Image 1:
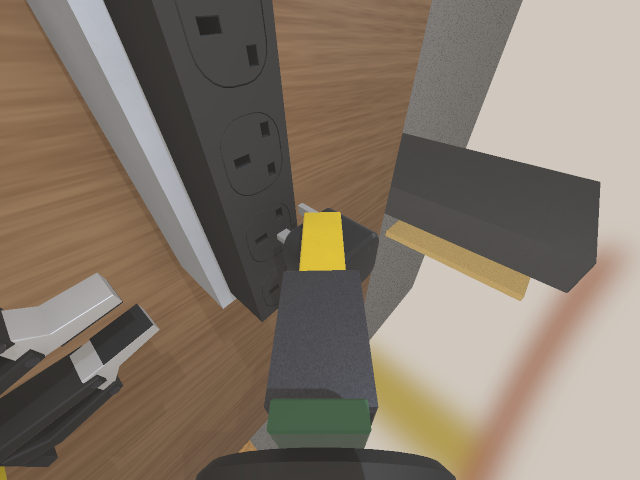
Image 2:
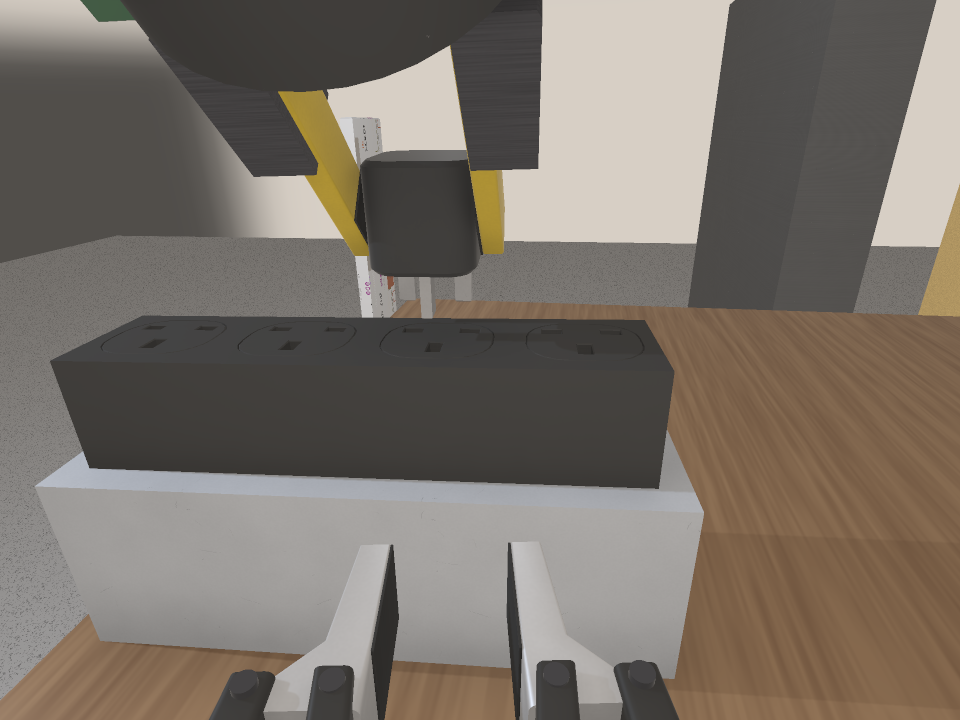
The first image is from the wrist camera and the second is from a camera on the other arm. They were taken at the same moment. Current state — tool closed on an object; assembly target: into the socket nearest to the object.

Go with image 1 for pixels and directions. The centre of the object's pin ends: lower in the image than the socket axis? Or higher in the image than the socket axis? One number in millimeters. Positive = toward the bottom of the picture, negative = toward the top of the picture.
-10.0
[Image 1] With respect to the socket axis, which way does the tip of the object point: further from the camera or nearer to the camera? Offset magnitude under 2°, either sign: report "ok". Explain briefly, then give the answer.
If it were straight, the object would be seen about 53° from end-on
It's seen about 52° from end-on
Its tail end leans 53 - 52 = 1° nearer to the camera, so its tip points further from the camera
Final answer: ok
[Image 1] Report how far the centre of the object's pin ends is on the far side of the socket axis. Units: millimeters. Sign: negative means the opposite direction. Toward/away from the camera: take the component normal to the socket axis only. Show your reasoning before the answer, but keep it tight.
Image 1: tip at (290, 227), socket at (270, 233)
Image 2: tip at (432, 308), socket at (437, 339)
Let g be the gap along the axis, d the offset away from image 1's camera, and s the offset downward in image 1
s ≈ -10.0 mm
In image 1 it looks 8.4 mm out along the axis: 0.76 g + 0.64 d + 0.02 s = 8.4
In image 2 it looks -1.4 mm across the axis (right is positive): 0.91 d + 0.42 s = -1.4
Solving: g = 8.7 mm, d = 3.1 mm
Final answer: 3.1
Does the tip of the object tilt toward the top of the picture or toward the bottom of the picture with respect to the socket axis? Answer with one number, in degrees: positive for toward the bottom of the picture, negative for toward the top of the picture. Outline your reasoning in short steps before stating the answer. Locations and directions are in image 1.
Tip at (290, 227)
50 mm back along its center line: (349, 267)
If it were straight, that would be at (352, 264)
The difference has a component of 3.8 px toward the bottom of the picture
At about 1.8 px/mm, that's 3.8 / 1.8 = 2.1 mm
Its tail end leans asin(2.1 / 50) = 2° that way, so its tip points toward the top of the picture
Final answer: -2
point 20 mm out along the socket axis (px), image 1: (291, 247)
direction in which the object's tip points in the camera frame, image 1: [-0.72, -0.47, 0.52]
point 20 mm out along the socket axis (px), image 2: (434, 286)
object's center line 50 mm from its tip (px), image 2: (424, 169)
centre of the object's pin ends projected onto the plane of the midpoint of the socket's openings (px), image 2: (433, 329)
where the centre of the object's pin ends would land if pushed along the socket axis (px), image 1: (281, 222)
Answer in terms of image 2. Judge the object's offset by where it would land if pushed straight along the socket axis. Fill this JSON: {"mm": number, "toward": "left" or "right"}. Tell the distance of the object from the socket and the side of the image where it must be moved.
{"mm": 1.4, "toward": "right"}
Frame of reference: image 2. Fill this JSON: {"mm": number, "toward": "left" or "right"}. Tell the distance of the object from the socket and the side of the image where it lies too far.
{"mm": 1.4, "toward": "left"}
